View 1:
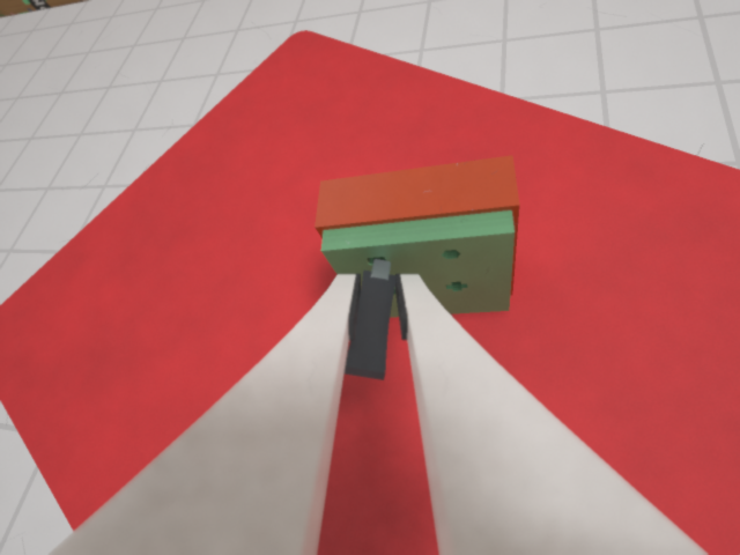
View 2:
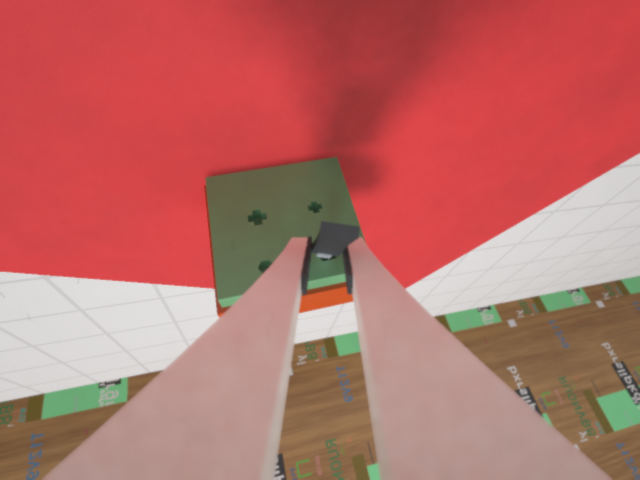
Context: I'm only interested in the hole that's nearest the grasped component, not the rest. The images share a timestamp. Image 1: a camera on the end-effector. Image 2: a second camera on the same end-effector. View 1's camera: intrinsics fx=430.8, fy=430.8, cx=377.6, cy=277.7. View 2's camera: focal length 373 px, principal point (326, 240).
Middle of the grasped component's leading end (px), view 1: (381, 264)
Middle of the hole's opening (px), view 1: (376, 261)
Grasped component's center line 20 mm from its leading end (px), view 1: (375, 304)
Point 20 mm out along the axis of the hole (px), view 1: (374, 311)
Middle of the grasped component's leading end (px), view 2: (323, 252)
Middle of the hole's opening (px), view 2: (328, 254)
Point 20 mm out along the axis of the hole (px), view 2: (330, 230)
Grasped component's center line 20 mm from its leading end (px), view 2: (329, 244)
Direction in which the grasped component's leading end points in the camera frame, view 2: [-0.11, 0.18, 0.98]
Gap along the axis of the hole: 1.2 mm
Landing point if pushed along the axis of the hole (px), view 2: (323, 254)
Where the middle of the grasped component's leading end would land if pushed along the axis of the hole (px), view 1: (381, 261)
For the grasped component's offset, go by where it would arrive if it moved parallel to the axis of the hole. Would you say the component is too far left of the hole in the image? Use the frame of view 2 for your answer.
Yes
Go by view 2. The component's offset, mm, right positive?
-1.9 mm
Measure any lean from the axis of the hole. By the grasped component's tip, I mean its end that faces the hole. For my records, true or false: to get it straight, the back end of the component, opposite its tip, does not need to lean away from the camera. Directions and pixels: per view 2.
False
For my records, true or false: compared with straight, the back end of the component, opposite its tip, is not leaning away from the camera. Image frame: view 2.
True
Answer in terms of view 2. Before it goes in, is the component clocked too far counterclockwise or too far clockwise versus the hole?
clockwise
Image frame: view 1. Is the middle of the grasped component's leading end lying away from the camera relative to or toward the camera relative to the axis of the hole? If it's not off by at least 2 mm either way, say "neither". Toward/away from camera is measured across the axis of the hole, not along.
neither
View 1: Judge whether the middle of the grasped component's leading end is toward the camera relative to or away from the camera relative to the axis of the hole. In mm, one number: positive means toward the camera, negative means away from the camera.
-0.2
